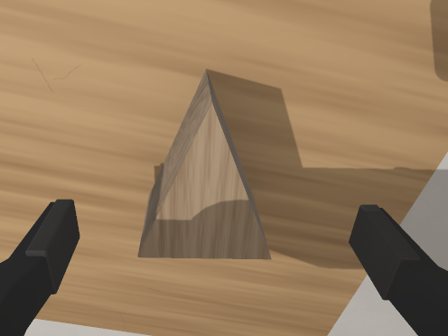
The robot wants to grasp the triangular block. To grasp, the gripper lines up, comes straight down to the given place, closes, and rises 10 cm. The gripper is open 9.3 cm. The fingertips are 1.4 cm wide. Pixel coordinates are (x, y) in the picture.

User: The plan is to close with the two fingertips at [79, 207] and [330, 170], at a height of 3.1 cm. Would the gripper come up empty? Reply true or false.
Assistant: false
